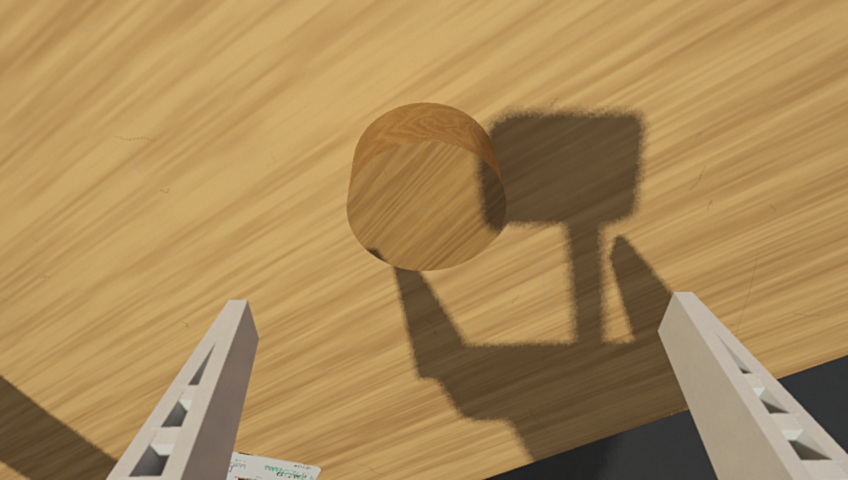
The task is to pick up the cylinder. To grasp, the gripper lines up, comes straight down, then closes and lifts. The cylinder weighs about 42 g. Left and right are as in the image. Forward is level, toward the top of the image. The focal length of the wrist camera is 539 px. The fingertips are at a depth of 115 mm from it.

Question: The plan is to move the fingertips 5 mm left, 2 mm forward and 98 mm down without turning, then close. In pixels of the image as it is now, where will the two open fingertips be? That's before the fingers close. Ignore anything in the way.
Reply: (299, 105) and (550, 103)

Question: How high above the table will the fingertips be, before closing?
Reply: 5 mm

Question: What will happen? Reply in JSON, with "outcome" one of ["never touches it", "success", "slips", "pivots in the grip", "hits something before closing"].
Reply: {"outcome": "slips"}

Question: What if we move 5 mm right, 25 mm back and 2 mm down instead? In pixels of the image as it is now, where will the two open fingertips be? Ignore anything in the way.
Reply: (296, 383) and (652, 375)

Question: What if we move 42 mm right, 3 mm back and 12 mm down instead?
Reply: (447, 287) and (819, 281)

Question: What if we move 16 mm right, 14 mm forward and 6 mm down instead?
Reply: (324, 253) and (750, 246)

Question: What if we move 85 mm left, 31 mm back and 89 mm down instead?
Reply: (92, 202) and (330, 198)

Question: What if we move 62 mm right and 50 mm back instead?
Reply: (519, 440) and (837, 432)

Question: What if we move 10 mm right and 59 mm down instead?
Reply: (330, 170) and (624, 166)

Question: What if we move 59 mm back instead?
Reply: (295, 463) and (606, 455)

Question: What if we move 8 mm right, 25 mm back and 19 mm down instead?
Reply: (317, 329) and (643, 323)
